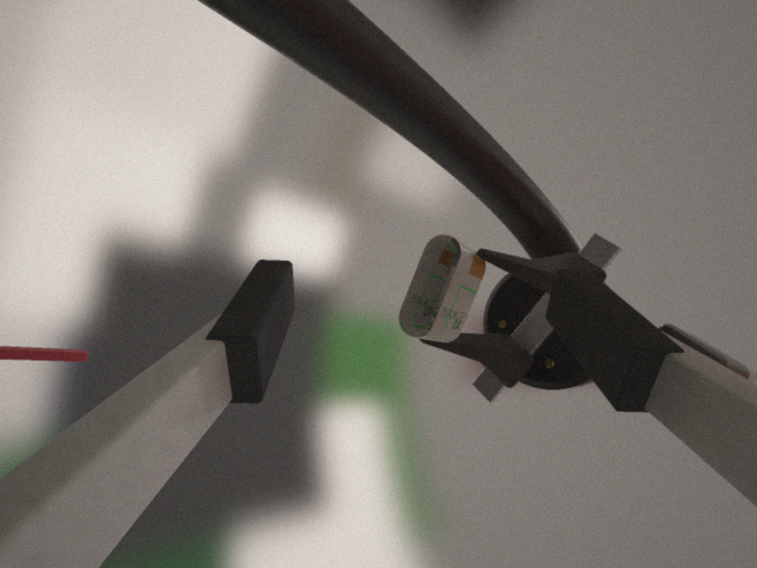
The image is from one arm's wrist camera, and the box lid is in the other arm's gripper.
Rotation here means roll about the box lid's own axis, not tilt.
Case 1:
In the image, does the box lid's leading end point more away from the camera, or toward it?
Toward
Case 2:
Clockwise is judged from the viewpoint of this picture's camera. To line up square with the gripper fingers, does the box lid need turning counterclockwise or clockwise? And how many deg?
Clockwise, 17.3°
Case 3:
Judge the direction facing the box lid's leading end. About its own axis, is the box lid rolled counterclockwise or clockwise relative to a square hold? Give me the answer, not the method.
Counterclockwise
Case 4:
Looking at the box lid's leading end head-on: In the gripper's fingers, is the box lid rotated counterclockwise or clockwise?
Counterclockwise
